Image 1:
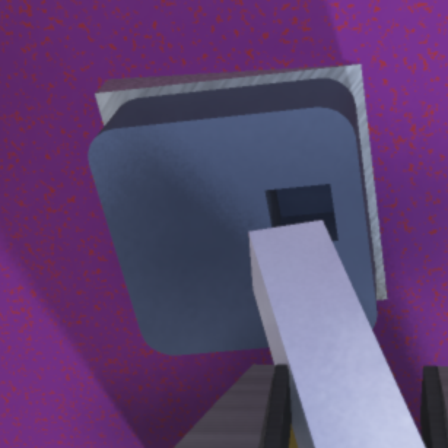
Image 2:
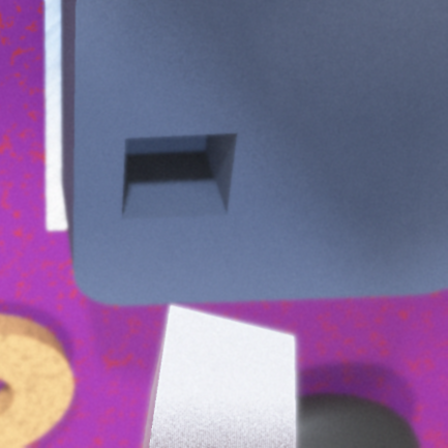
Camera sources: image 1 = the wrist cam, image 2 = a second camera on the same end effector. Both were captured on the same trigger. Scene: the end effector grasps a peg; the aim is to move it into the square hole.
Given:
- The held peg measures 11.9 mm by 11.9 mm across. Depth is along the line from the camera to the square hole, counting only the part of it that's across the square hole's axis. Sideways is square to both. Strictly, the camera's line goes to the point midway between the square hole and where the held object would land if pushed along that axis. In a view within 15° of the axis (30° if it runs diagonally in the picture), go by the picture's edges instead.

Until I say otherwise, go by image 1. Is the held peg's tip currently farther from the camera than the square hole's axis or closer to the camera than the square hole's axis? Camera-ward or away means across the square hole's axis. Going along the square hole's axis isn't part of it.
Closer
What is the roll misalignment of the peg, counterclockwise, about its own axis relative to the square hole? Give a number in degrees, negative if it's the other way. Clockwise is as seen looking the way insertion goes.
-7
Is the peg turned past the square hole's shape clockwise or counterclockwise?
clockwise
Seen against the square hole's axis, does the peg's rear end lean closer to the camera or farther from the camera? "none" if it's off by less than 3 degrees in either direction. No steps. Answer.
Farther
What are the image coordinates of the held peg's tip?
[287, 255]
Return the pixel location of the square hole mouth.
[302, 215]
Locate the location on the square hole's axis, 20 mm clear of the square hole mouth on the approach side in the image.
[294, 272]
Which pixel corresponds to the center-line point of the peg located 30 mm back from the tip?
[336, 392]
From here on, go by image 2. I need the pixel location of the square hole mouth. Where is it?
[177, 177]
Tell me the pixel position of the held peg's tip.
[219, 364]
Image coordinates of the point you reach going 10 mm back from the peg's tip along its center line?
[213, 439]
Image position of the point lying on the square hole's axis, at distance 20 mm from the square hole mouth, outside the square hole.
[216, 308]
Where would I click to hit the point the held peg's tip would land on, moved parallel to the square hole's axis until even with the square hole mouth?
[176, 210]
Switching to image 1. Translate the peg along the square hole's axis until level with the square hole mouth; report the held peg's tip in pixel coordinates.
[297, 192]
